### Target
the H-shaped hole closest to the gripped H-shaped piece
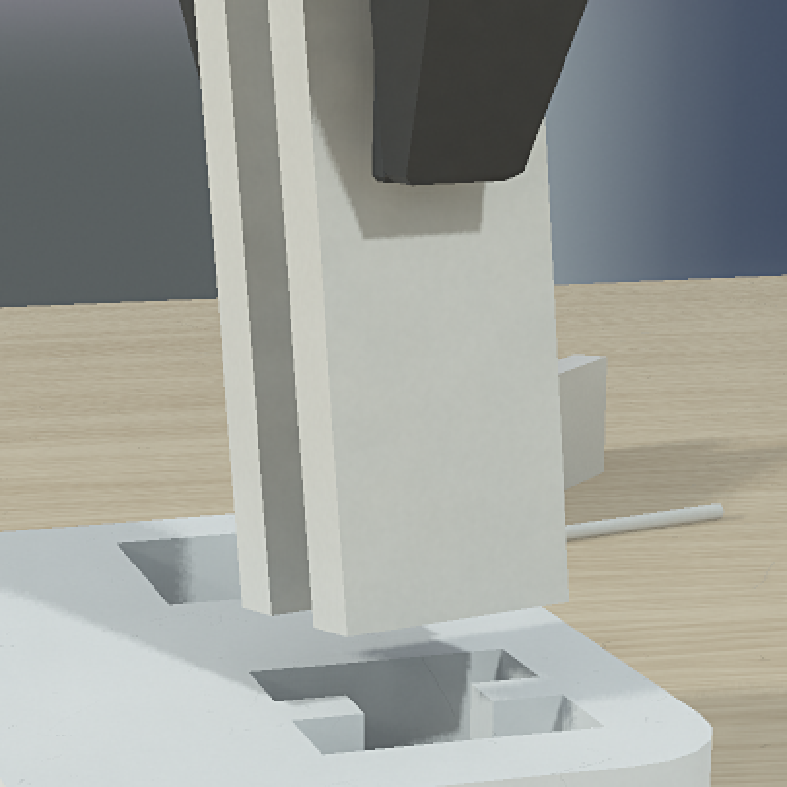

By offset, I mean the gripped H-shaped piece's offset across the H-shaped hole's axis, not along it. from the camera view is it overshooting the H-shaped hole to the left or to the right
to the left

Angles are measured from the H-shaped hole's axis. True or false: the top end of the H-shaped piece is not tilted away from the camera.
False

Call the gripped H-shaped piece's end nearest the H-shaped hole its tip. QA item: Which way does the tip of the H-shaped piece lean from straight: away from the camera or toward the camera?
The tip leans 6° toward the camera.

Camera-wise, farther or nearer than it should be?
Farther

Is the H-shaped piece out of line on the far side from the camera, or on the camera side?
On the far side from the camera, 6 mm.

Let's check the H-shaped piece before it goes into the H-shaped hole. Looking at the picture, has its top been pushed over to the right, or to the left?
Left

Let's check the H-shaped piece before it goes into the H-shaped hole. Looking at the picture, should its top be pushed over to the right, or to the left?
Right
